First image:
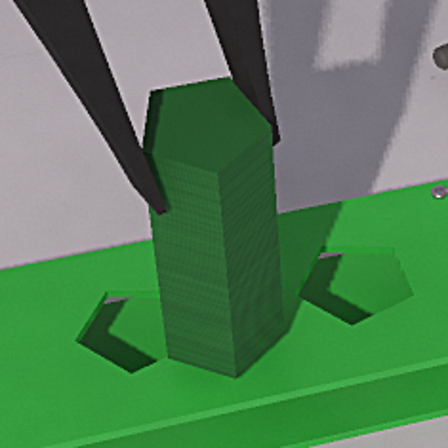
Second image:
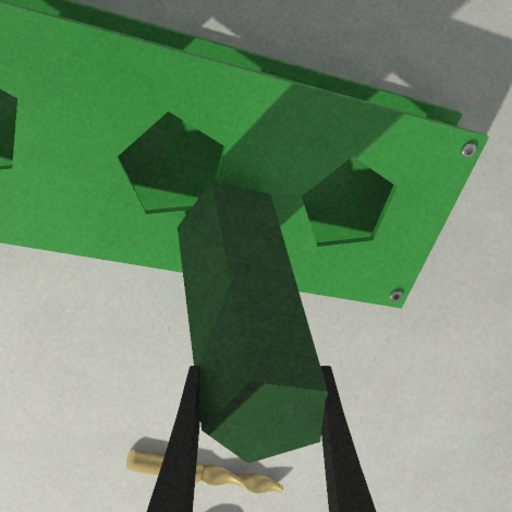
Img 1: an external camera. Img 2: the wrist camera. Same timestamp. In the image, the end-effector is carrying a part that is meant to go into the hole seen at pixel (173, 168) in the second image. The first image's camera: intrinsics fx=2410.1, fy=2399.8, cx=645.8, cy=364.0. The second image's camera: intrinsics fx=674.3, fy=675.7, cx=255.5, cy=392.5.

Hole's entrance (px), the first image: (138, 327)
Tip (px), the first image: (222, 331)
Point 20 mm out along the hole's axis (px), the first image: (130, 276)
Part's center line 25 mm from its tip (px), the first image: (216, 274)
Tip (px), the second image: (228, 223)
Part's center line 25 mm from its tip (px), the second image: (238, 271)
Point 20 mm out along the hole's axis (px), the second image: (180, 197)
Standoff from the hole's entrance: 4.4 mm
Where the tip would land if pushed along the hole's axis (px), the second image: (226, 217)
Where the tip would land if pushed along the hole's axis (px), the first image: (223, 342)

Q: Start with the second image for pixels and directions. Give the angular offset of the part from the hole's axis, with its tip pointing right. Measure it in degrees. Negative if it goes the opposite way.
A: 4

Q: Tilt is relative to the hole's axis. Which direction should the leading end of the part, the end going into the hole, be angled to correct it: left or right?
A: left

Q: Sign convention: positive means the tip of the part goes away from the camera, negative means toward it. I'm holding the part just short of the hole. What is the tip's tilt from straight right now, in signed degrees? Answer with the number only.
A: -6

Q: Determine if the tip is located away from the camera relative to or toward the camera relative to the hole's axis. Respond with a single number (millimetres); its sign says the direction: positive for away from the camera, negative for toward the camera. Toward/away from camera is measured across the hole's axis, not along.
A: 21.3

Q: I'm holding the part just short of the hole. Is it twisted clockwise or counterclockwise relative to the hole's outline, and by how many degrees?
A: Counterclockwise, 17 degrees.

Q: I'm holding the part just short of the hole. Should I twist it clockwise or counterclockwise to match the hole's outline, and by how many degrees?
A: Clockwise, 17 degrees.

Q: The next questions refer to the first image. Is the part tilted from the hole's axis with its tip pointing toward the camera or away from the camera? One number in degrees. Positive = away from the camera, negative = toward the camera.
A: 7

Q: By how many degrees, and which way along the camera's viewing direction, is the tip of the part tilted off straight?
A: 7° away from the camera
